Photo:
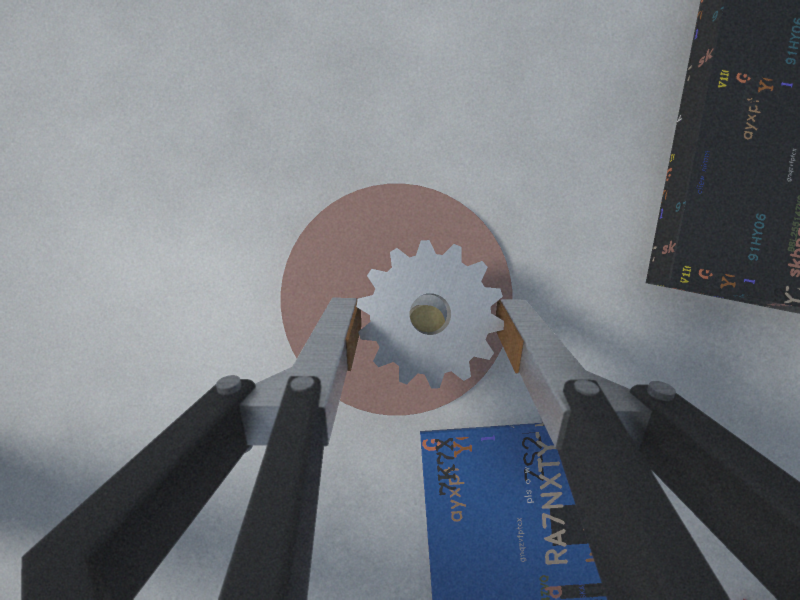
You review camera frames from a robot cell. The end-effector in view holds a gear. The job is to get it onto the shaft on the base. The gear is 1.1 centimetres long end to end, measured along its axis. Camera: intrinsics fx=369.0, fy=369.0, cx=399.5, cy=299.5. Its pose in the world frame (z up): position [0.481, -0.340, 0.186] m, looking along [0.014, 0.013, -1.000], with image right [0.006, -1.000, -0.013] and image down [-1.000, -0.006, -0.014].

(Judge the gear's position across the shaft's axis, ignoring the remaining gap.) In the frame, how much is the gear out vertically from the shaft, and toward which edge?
3.5 mm, toward the top edge
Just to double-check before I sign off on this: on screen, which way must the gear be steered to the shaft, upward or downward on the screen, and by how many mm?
Downward, 3.5 mm
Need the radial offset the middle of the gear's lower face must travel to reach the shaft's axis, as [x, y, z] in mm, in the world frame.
[-3.5, 0.4, 0.0]
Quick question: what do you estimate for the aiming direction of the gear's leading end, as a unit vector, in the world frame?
[0.00, 0.00, -1.00]
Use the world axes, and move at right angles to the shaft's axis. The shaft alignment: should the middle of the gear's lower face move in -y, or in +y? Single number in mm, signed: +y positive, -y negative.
0.4
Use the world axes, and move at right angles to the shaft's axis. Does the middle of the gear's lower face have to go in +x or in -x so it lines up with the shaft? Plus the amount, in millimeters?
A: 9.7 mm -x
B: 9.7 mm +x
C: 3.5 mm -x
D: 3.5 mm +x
C
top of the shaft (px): [426, 323]
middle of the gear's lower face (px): [428, 313]
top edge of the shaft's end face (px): [426, 305]
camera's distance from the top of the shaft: 12.6 cm
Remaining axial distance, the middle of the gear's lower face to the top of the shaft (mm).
Can't tell exactly when looking along the axis: about 0 to 12 mm. A look from the side would settle it.
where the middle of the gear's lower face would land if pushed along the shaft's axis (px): [428, 313]
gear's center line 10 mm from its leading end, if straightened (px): [430, 314]
